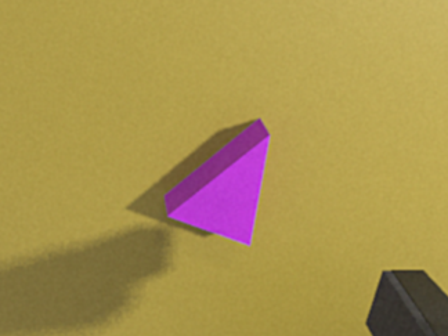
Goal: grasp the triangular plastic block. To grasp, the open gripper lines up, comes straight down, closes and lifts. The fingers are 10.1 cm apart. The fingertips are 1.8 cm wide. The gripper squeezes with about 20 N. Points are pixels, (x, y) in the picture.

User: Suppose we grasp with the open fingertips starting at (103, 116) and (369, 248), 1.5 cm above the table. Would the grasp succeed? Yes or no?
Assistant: No
